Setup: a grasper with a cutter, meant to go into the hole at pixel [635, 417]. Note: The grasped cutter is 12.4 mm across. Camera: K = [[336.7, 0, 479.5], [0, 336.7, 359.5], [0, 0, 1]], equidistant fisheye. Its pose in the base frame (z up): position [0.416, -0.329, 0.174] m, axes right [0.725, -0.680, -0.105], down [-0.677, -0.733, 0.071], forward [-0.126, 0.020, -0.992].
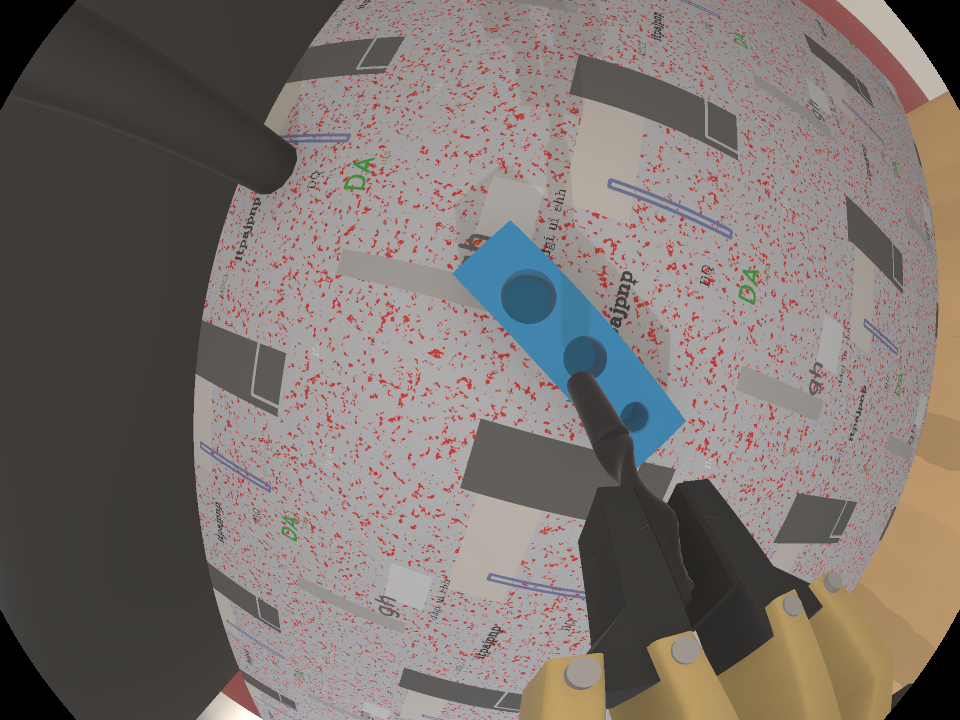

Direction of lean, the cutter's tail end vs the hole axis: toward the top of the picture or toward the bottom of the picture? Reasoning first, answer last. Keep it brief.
Leading end at [580, 383]
50 mm back along its center line: [619, 458]
If it were straight, that would be at [614, 409]
The difference has a component of 52.0 px toward the bottom of the picture
At about 3.41 px/mm, that's 52.0 / 3.41 = 15.2 mm
Its tail end leans asin(15.2 / 50) = 18° that way, so its leading end points toward the top of the picture
=> Down

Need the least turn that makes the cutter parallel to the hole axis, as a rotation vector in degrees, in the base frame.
[-16, 9, 0]

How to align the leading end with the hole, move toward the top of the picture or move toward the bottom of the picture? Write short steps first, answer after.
Leading end at [580, 383], hole at [635, 417]
Gap along the axis ≈ 10.3 mm
Pushed straight in, it lands at [576, 380]
Its miss has a component of 37.6 px toward the top of the picture
Scale that way ≈ 2.17 px/mm
Offset = 37.6 / 2.17 = 17.3 mm
=> Down

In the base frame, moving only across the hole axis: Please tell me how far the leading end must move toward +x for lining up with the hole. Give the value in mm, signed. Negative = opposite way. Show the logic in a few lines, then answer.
Move to the right ≈ 29.5 mm, along [0.73, -0.68, 0.00]
Move toward the bottom of the picture ≈ 17.3 mm, along [-0.68, -0.73, 0.00]
x: 29.5 × 0.73 + 17.3 × -0.68 = 9.8 mm
=> 9.8

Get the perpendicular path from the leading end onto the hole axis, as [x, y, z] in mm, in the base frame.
[9.6, -32.8, 0.0]

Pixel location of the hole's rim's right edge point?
[649, 416]

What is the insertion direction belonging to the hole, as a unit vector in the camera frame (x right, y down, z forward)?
[0.11, -0.07, 0.99]

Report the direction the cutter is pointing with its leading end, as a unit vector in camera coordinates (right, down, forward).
[0.03, -0.37, 0.93]
